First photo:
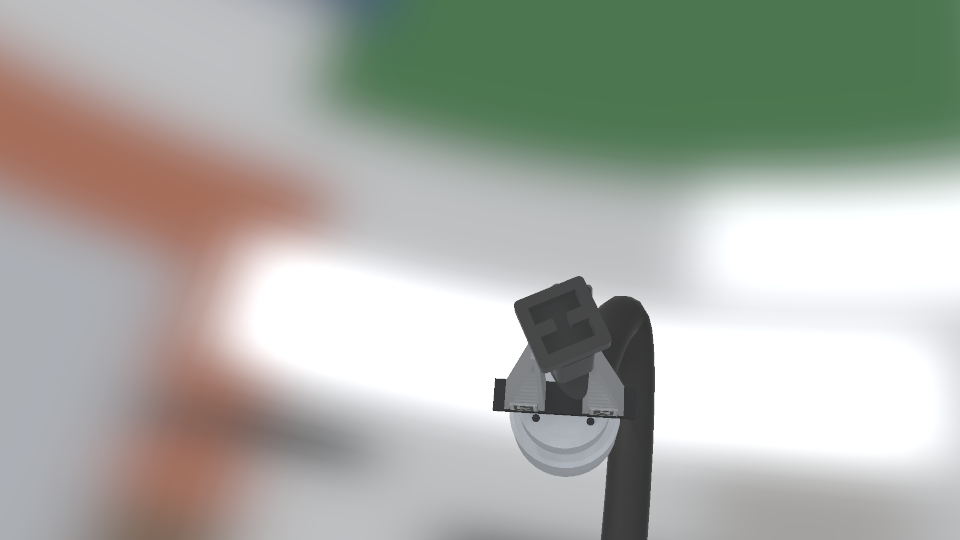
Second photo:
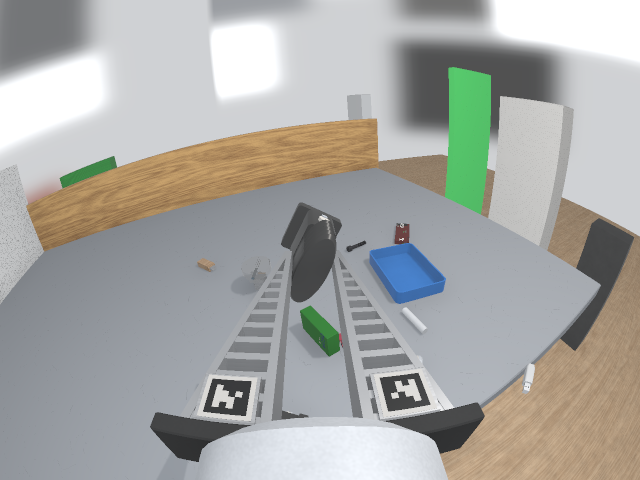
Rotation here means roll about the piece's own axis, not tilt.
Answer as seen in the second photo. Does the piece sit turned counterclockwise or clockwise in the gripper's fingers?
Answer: clockwise
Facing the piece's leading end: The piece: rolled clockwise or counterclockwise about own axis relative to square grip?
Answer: counterclockwise
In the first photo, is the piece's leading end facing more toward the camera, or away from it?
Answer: toward
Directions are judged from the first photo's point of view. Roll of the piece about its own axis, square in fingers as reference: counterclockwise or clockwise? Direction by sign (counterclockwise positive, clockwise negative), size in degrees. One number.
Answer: 26
